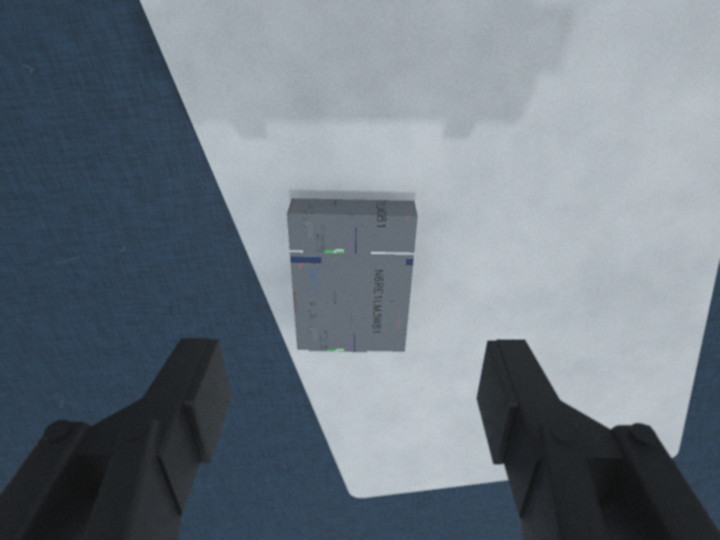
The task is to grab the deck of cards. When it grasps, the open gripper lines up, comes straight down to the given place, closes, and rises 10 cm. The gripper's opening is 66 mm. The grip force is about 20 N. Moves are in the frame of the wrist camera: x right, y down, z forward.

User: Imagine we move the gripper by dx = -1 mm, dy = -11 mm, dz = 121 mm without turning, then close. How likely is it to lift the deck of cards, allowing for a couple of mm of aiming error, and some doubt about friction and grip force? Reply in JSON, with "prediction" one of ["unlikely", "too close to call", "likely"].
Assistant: {"prediction": "likely"}

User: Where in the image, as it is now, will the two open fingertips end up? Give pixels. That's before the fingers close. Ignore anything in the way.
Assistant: [290, 298] and [417, 299]

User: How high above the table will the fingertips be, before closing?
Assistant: 9 mm
